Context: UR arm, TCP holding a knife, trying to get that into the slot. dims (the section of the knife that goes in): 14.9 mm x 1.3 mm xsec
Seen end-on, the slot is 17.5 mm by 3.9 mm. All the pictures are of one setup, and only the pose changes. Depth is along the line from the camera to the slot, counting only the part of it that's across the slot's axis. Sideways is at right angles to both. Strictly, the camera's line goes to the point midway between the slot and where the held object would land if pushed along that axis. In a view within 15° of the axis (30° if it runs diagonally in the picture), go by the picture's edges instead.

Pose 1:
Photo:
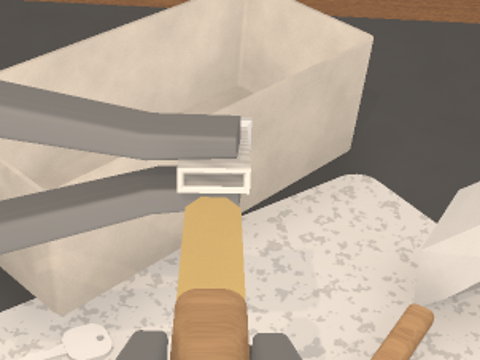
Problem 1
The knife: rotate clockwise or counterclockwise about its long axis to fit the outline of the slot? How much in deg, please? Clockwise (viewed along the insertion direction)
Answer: 0°

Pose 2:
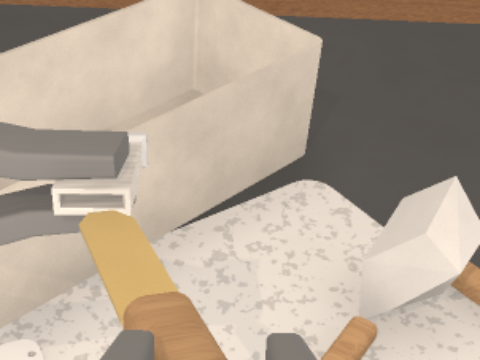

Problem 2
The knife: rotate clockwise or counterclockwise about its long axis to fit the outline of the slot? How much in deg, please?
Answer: 0°

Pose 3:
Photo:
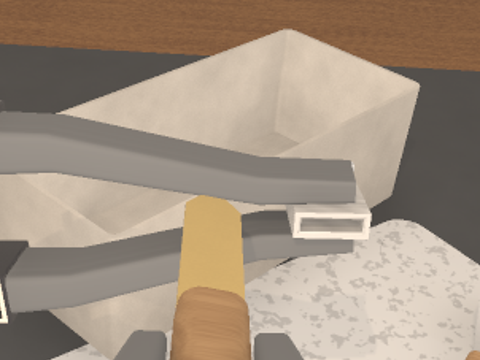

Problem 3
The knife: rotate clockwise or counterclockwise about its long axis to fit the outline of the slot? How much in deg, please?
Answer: 11° counterclockwise

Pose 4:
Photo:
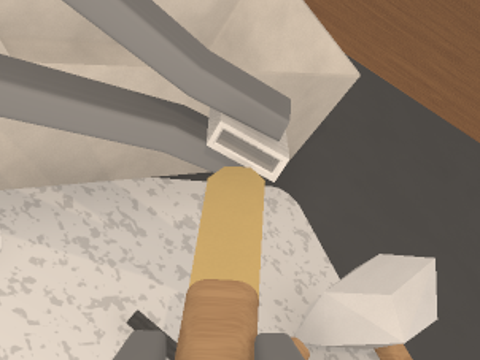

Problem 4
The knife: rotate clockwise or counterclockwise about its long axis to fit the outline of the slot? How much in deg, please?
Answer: 29° clockwise

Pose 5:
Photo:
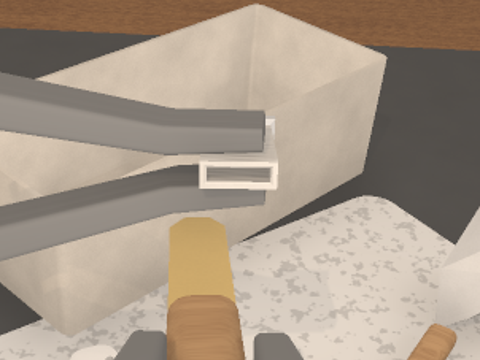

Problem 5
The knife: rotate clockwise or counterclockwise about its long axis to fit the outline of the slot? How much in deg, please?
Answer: 2° clockwise

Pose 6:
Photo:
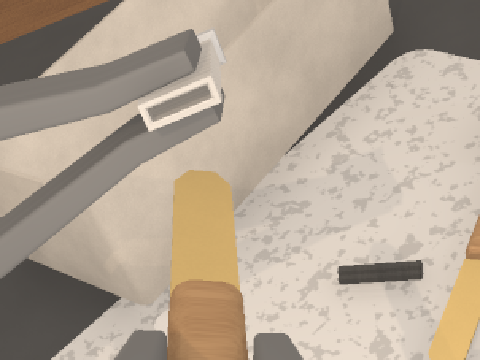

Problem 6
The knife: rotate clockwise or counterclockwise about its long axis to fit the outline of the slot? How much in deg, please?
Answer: 28° counterclockwise
